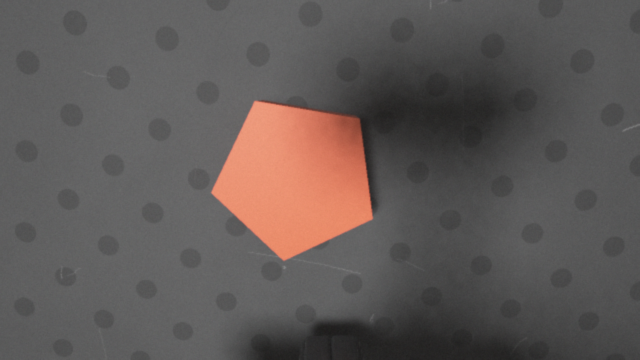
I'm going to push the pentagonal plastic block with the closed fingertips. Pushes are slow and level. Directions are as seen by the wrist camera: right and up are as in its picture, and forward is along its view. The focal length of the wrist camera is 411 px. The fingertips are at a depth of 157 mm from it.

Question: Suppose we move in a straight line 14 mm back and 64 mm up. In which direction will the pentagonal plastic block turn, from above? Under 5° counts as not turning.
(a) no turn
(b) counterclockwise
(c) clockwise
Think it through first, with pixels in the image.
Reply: The push goes from [331, 357] to [332, 189].
In the image, it goes mostly up.
The center of mass is at [298, 175].
The push's line passes right of the center of mass.
Pushing up, right of the center of mass, turns it counterclockwise.
Answer: b
